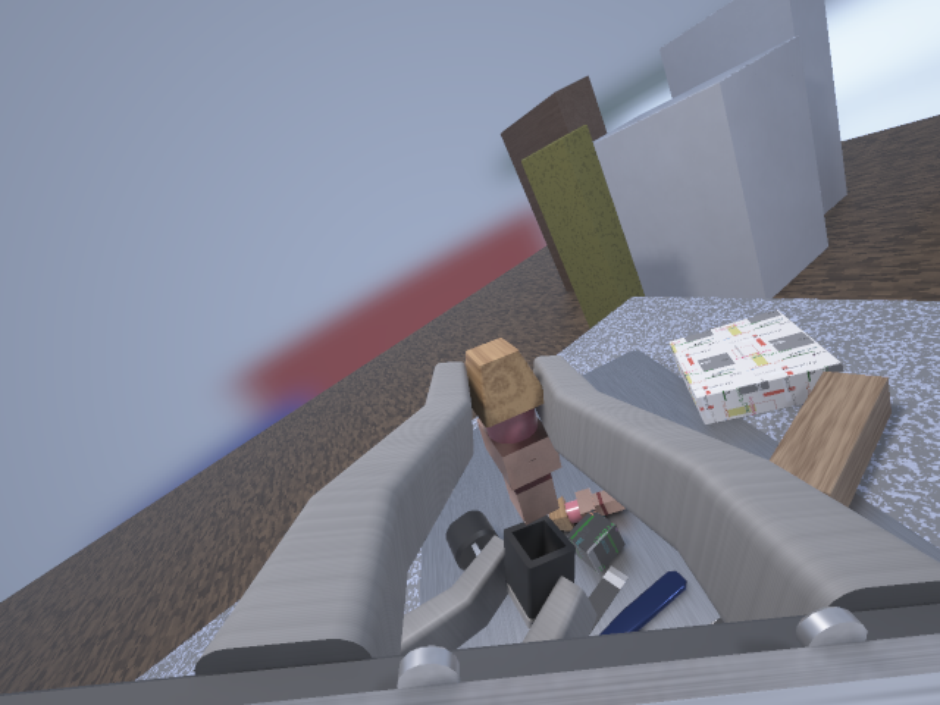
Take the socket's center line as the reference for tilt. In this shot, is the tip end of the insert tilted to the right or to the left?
It's tilted to the right.

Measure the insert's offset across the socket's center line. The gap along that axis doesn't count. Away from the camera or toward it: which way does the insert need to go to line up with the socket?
toward

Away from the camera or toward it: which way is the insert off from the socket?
away

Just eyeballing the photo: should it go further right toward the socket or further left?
It should go further right.

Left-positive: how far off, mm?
1.1 mm

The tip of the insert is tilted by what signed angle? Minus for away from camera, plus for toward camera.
-7.5°

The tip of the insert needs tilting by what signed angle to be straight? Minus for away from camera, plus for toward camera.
+7.5°

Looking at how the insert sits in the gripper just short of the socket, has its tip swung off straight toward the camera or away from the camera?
Its tip has swung 7.5° away from the camera.

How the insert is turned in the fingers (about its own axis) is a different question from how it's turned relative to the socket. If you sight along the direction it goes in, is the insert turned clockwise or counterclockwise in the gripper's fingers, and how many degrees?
Counterclockwise, 14.0 degrees

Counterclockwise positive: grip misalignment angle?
+14.0°

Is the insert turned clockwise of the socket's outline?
Yes.

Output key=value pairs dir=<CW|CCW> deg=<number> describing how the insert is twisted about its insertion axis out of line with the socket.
dir=CW deg=5.5
